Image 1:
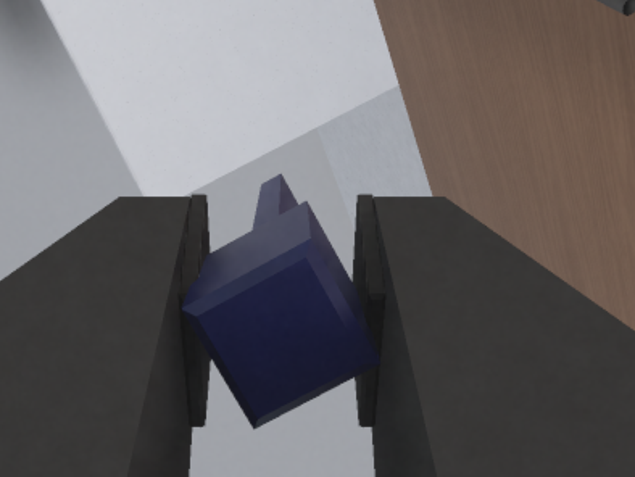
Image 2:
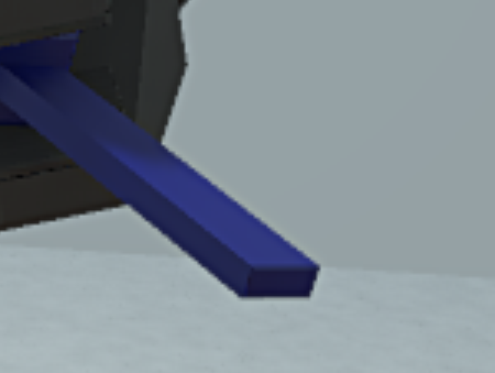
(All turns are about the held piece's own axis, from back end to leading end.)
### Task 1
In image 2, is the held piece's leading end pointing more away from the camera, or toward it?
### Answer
Toward
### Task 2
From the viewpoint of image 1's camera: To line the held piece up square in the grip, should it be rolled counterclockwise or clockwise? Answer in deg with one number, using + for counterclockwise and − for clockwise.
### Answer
-29
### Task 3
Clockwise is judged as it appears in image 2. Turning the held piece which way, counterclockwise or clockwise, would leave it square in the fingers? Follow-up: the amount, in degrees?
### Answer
29° counterclockwise
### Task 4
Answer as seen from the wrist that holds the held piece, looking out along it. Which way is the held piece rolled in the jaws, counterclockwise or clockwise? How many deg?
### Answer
29° counterclockwise
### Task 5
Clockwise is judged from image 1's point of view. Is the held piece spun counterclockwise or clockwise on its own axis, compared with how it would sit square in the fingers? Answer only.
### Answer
Counterclockwise
